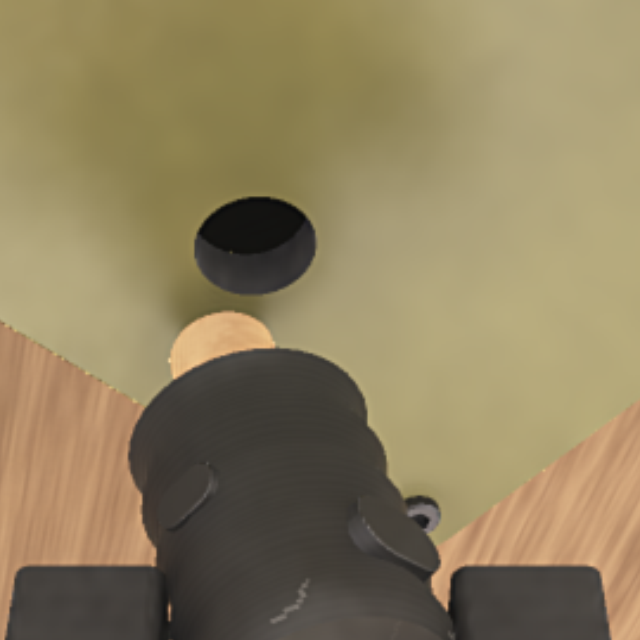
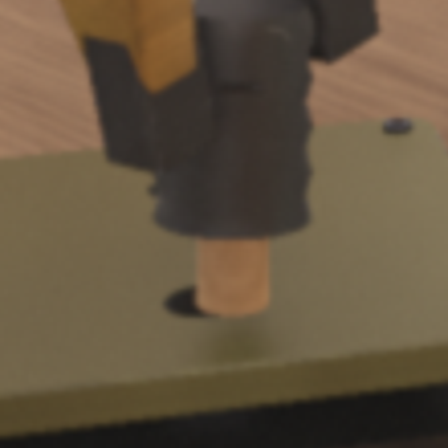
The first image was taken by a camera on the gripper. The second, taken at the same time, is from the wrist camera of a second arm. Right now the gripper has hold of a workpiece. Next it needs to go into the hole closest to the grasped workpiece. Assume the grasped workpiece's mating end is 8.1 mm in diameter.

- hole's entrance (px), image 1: (255, 247)
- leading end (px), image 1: (220, 351)
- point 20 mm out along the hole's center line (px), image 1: (282, 432)
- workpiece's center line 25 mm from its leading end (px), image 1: (297, 591)
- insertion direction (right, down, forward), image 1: [-0.11, -0.73, 0.67]
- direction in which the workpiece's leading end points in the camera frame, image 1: [-0.24, -0.71, 0.66]
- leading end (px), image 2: (232, 304)
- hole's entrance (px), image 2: (202, 300)
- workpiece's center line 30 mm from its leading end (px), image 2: (232, 44)
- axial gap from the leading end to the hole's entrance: 3 mm
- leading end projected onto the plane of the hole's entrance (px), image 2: (234, 325)
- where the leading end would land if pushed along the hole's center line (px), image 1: (218, 328)

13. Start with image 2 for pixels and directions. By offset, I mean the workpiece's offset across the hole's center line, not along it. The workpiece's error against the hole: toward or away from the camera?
Toward

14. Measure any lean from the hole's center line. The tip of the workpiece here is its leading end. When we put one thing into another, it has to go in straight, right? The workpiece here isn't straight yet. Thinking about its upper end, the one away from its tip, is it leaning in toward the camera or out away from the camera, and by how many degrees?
Out away from the camera, 5.5 degrees.

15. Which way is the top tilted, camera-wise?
Away from the camera.

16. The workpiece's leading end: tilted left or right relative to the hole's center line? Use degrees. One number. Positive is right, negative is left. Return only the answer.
-5.0

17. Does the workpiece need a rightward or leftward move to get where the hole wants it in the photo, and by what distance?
Leftward, 3 mm

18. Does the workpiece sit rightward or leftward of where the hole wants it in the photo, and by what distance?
Rightward, 3 mm
